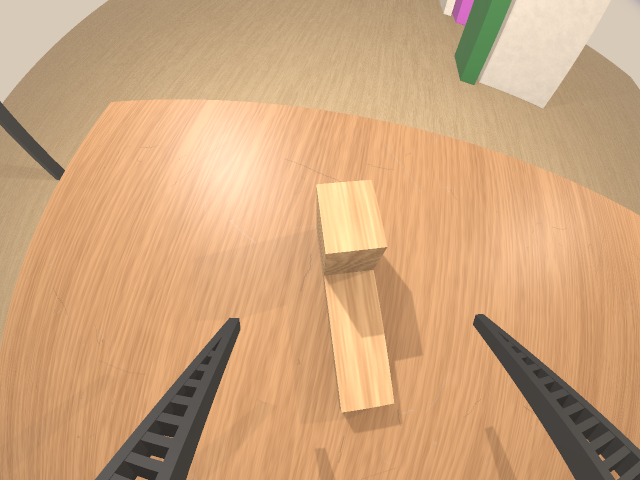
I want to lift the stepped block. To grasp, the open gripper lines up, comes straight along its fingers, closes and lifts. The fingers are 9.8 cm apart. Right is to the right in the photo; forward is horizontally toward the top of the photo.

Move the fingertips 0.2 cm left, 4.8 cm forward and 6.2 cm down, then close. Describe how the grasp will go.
It's held firmly, and lifts cleanly.

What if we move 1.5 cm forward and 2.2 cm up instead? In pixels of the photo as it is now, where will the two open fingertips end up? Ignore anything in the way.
(226, 272) and (496, 271)

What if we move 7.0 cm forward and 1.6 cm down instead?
(260, 192) and (438, 196)
